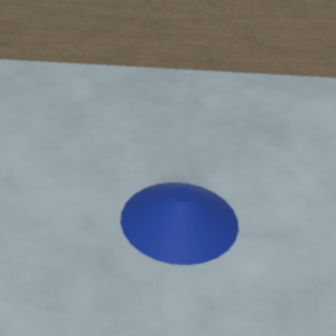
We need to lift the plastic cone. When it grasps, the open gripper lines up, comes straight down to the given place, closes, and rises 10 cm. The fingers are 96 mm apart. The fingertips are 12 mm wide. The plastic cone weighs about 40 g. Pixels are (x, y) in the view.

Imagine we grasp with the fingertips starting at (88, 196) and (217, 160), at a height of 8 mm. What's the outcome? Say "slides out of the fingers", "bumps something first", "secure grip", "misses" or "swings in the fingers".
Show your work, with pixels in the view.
Way in: clear.
Between the pads: nothing. They close 2 mm short of it.
Answer: misses
